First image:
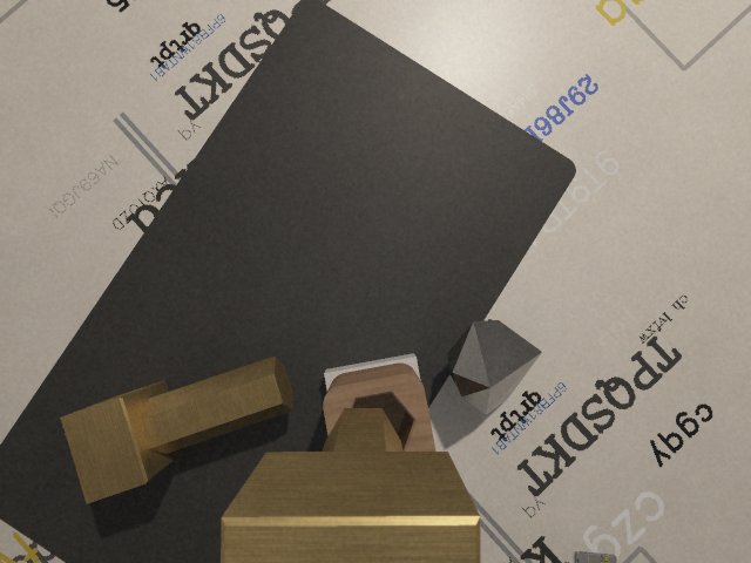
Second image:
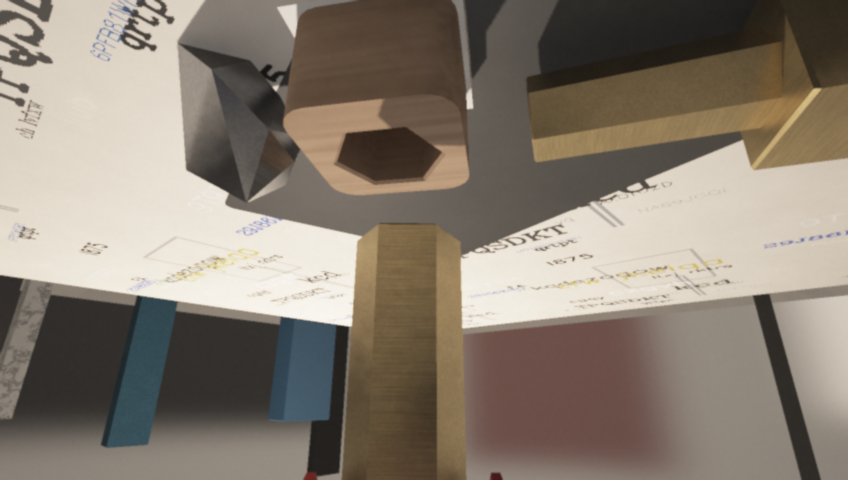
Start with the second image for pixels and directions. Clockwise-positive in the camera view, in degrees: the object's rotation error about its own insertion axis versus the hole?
10°
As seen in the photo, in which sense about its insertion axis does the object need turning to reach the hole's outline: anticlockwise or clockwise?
anticlockwise
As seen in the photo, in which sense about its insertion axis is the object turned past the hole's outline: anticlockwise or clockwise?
clockwise
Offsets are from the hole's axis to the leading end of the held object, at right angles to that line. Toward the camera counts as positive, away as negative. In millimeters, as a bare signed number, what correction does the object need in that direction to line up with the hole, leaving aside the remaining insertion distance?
2.3
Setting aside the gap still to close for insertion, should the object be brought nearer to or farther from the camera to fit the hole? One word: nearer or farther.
nearer
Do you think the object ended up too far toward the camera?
No
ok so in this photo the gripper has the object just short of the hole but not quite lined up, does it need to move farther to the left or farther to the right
farther to the left
